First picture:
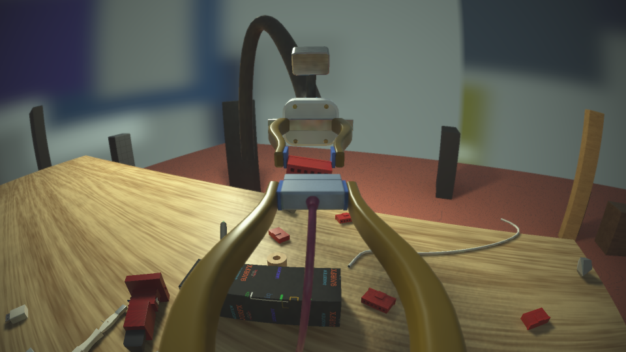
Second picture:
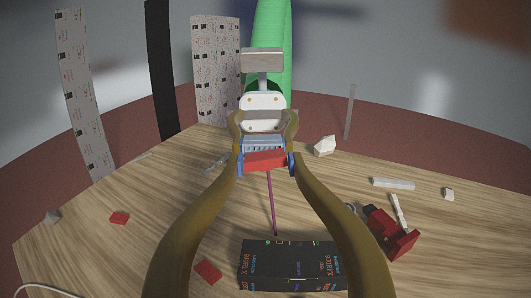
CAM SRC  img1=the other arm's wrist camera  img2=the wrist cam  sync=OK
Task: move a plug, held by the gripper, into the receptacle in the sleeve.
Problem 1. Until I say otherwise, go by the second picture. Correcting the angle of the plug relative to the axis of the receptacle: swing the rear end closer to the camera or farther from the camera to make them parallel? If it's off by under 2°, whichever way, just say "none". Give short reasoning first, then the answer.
If it were straight, the plug would be seen about 25° from end-on
It's seen about 25° from end-on
Its rear end leans 25 - 25 = 0°
So: none

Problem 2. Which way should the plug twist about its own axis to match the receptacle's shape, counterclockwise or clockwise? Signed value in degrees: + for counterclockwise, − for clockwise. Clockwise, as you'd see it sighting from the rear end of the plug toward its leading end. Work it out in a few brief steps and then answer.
Across its leading end, its midline runs from (246, 157) to (284, 151)
Matched to the receptacle, that would run from (246, 154) to (284, 154)
So it's rolled about 9° counterclockwise
So: -9

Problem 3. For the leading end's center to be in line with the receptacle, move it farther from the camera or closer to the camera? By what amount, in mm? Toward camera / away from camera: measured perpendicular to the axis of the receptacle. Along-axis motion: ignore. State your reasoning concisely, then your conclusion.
The second picture: leading end at (265, 154), receptacle at (262, 150)
The first picture: leading end at (309, 172), receptacle at (312, 182)
Let g be the gap along the axis, d the offset away from the second picture's camera, and s the offset to the right in the second picture
s ≈ 2.1 mm
In the second picture it looks 2.8 mm out along the axis: 0.4 g + 0.92 d - 0.01 s = 2.8
In the first picture it looks 6.0 mm out along the axis: 0.41 g - 0.91 d - 0.02 s = 6.0
Solving: g = 11.0 mm, d = -1.7 mm
So: Farther, 1.7 mm

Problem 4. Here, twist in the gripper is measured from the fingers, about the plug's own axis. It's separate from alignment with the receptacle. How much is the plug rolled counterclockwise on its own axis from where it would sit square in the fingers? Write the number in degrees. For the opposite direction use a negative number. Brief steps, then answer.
Across its leading end, its midline runs from (246, 157) to (284, 151)
Square in the fingers, that would run from (246, 154) to (284, 154)
So it's rolled about 9° counterclockwise
So: 9
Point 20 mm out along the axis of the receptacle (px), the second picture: (262, 161)
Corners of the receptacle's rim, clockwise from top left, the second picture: (243, 146), (280, 145), (280, 154), (244, 155)
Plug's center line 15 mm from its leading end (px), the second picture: (265, 163)
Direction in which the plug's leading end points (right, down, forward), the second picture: [-0.01, -0.40, 0.92]
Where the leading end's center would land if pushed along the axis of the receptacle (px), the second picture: (265, 148)
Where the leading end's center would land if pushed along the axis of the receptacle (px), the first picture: (308, 179)

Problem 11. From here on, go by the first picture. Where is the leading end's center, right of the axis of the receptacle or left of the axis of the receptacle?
Left

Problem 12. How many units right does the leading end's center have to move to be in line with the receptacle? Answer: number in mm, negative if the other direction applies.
2.2
